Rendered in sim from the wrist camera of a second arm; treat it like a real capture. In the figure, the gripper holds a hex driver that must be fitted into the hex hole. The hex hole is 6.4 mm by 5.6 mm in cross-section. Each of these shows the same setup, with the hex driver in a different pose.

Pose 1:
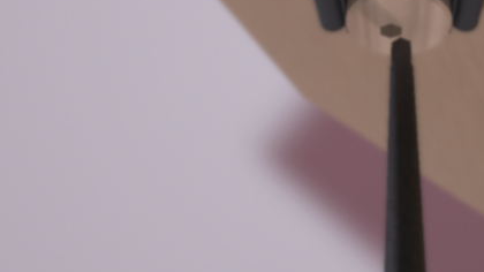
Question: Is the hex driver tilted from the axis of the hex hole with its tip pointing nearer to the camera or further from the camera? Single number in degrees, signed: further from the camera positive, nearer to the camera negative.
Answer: 22
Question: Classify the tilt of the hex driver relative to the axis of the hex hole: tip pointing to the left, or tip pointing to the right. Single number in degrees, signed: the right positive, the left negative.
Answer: 0
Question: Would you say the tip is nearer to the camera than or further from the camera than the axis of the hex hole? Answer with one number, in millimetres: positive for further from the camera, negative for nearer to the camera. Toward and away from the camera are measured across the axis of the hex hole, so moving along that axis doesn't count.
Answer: -0.1
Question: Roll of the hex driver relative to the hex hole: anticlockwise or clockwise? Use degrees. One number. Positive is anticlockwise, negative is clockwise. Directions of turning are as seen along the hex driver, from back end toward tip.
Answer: 5

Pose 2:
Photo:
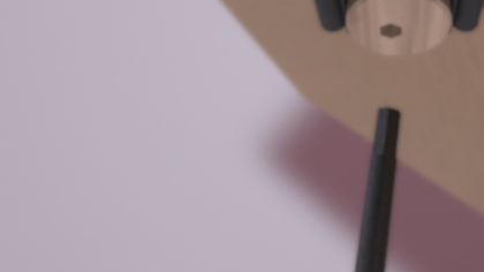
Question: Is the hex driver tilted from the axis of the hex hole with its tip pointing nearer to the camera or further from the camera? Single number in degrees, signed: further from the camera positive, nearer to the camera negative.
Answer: -12
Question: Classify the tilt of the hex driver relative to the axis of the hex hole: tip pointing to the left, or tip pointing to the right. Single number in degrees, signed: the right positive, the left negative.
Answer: 6
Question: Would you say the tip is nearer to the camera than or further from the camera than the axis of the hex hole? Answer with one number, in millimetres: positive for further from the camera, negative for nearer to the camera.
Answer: -1.4
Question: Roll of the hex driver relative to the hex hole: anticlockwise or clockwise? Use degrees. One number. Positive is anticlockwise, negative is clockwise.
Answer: 3

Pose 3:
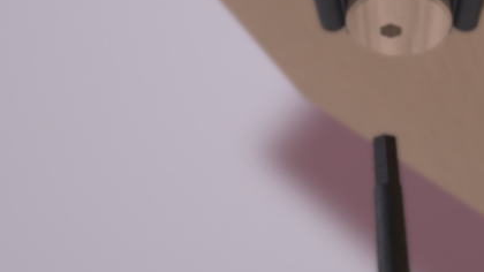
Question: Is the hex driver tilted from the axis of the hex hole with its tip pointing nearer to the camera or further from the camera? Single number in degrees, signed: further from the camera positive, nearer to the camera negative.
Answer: 0
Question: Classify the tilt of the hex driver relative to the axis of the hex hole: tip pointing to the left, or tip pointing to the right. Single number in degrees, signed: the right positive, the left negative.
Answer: -5
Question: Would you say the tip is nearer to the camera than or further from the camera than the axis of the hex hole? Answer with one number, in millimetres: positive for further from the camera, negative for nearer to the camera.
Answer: -1.2
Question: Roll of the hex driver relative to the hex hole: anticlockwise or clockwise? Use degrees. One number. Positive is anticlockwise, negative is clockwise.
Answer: -2

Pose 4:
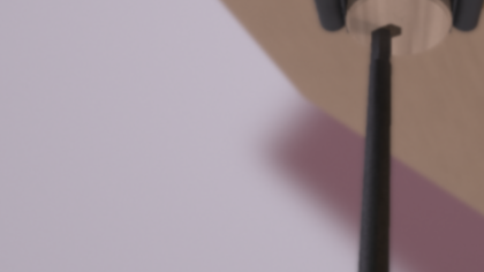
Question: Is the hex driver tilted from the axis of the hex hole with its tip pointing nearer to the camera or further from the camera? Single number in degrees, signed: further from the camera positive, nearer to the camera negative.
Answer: 0
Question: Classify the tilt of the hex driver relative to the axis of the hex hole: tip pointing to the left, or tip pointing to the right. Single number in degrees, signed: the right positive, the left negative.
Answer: 0
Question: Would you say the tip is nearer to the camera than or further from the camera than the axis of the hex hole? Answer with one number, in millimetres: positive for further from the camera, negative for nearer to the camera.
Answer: 0.8
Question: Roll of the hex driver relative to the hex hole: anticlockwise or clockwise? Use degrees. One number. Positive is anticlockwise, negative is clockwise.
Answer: 8

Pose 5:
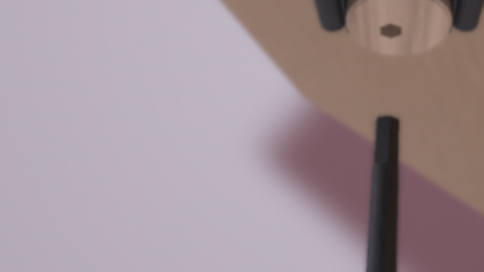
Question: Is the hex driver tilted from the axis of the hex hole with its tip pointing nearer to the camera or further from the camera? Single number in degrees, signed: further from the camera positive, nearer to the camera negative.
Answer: -6
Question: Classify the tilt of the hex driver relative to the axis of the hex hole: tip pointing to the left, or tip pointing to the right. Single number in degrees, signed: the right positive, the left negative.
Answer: 1
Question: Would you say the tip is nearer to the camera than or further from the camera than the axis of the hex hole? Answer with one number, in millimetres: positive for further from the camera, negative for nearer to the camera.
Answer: -1.2
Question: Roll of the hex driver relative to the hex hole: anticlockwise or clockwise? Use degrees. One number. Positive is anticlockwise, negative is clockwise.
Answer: -11

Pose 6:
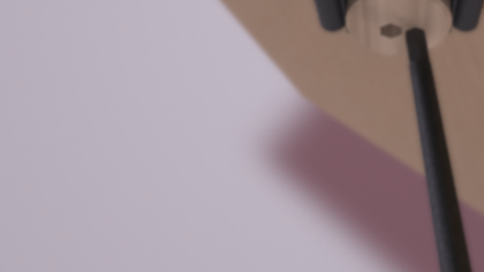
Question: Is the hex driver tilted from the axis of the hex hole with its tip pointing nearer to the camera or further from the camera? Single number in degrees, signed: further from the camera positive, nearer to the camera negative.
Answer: -1
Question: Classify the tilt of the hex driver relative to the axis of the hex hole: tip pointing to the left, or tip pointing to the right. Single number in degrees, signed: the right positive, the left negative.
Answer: -7
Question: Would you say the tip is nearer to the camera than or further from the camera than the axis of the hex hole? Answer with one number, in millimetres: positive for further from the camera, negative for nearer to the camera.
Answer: 0.3
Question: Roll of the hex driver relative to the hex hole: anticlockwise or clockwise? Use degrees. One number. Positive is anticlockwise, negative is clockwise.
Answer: -2

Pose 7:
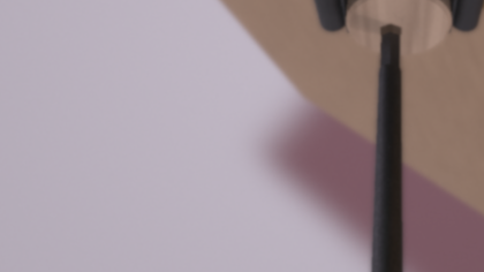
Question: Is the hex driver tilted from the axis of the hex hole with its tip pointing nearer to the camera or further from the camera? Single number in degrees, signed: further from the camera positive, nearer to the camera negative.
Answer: 0
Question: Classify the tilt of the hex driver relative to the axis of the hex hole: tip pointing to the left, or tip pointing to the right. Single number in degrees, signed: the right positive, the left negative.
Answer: 0
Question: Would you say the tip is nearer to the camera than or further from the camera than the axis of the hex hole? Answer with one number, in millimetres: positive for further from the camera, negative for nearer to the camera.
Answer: 0.0
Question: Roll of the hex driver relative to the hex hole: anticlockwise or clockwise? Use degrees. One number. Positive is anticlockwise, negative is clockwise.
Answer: 0

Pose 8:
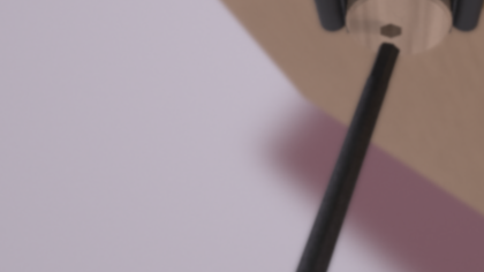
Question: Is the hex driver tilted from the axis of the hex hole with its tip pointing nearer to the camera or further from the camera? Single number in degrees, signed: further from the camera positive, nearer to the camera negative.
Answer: -6
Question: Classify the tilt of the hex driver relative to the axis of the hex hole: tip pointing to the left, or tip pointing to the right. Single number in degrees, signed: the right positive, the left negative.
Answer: 16
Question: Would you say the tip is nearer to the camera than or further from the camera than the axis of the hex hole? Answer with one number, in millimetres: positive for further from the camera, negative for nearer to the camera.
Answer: -0.2
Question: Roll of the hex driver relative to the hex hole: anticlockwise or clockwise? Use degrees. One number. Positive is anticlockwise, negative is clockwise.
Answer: -22
